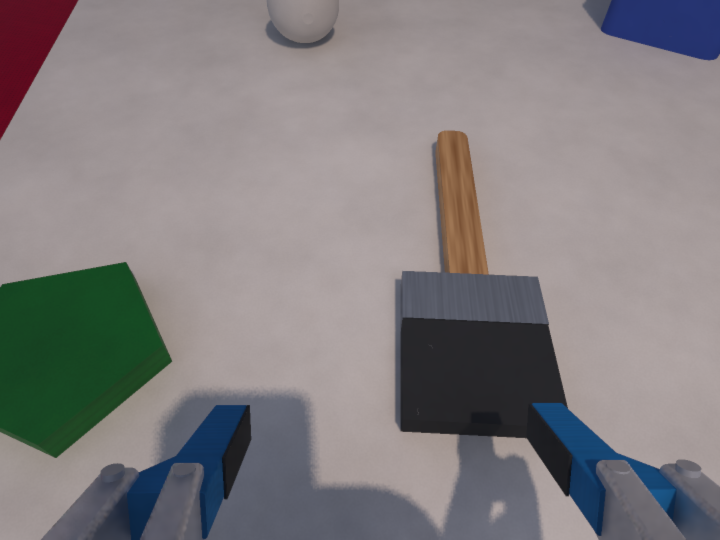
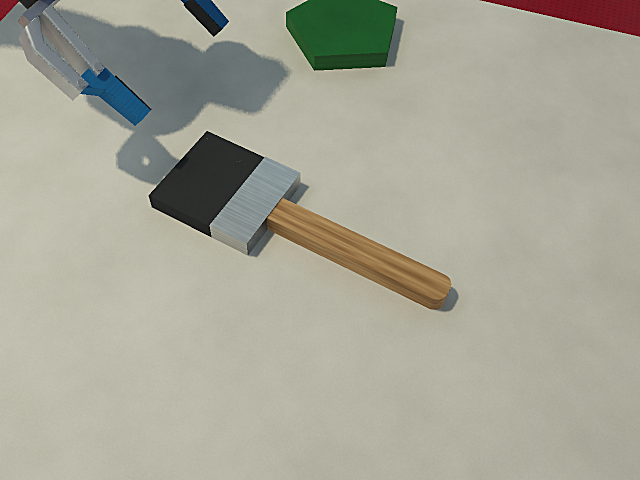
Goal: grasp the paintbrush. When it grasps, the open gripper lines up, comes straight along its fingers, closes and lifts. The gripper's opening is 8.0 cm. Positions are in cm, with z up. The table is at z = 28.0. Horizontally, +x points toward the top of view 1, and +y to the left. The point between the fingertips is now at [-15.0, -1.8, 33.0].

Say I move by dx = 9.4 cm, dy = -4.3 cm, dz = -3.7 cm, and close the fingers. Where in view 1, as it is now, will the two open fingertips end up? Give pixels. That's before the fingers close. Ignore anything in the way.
[384, 261] and [553, 260]

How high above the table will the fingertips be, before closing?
1.3 cm

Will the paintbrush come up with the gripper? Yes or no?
Yes

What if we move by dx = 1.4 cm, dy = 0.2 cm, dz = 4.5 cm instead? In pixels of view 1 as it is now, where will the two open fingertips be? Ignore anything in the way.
[218, 288] and [557, 287]

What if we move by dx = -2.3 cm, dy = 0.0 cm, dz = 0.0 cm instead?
[238, 507] and [546, 504]
